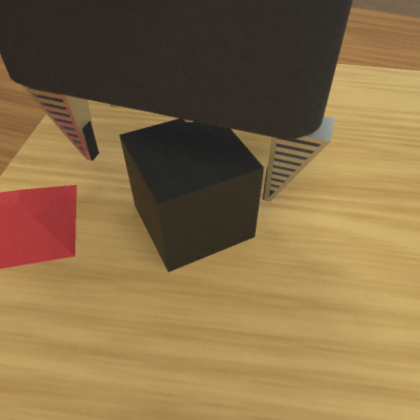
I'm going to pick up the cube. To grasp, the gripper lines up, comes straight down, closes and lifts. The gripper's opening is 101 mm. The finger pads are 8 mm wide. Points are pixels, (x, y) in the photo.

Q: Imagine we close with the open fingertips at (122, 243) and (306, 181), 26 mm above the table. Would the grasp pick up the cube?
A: Yes.
